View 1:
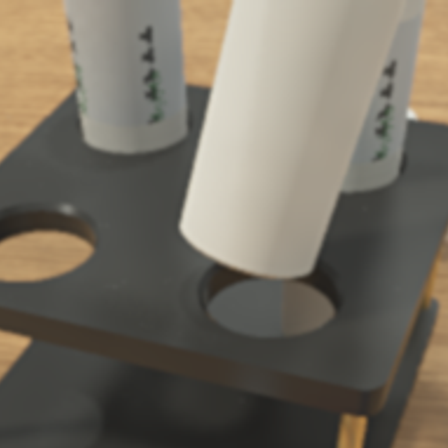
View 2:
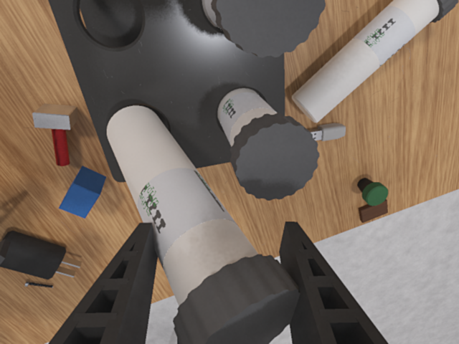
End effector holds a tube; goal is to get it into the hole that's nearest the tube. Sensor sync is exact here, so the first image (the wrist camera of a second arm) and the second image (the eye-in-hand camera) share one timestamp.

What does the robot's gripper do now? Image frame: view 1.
Tilt the tube's back end 16° left and 13° towards the camera, pivoting on its tip. Move the tube 5 mm right. Then guide it straight in.
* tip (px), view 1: (246,249)
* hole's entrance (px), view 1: (271,290)
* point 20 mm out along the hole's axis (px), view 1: (274,199)
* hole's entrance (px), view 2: (142,130)
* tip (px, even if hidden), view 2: (134,129)
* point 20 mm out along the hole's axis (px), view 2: (139,145)
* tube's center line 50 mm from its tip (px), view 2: (167,187)
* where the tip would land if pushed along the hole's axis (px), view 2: (136,123)
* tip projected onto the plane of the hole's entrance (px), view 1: (246,291)

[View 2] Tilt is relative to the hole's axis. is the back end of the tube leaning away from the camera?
yes

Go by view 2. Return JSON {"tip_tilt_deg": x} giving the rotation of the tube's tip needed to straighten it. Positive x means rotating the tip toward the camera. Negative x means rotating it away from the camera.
{"tip_tilt_deg": -3}

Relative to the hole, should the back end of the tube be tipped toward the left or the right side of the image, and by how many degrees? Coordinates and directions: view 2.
Toward the left side, 20 degrees
